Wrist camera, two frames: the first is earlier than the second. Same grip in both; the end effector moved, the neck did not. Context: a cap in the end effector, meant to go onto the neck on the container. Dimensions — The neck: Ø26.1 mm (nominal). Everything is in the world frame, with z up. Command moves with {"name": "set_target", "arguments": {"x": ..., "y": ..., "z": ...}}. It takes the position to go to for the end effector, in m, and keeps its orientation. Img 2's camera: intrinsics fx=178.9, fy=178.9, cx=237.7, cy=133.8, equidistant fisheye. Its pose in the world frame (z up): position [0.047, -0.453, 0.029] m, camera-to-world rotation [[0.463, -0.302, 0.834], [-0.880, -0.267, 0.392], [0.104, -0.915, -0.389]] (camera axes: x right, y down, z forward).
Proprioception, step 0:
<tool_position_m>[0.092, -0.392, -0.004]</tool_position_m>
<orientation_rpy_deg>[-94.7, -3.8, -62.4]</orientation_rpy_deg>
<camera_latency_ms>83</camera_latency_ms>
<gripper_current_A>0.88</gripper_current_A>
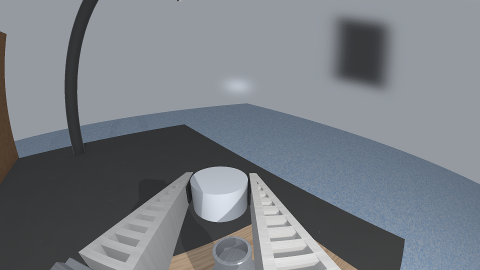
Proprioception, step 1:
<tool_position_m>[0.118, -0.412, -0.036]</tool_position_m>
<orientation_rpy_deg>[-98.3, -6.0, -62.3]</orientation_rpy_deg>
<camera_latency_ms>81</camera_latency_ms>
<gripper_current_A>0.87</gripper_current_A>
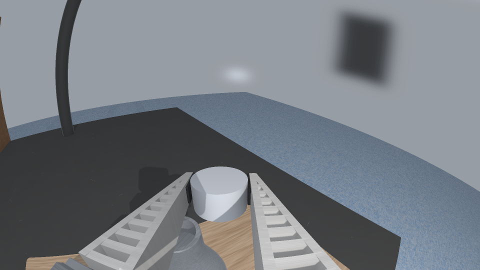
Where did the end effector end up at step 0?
[0.092, -0.392, -0.004]
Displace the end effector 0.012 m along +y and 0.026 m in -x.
{"name": "set_target", "arguments": {"x": 0.092, "y": -0.400, "z": -0.036}}
